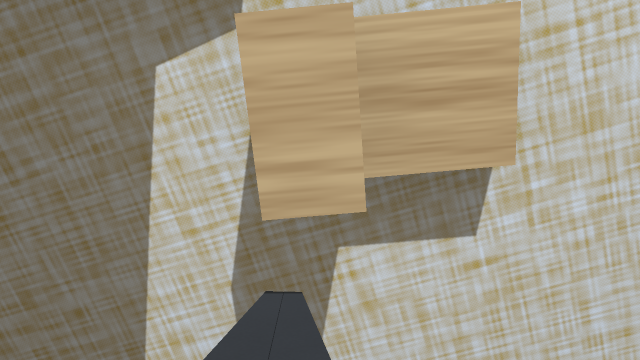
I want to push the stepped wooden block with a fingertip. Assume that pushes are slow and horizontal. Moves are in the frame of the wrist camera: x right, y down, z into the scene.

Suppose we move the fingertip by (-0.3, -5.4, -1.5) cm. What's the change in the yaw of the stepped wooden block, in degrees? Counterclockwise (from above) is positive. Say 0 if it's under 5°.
-24
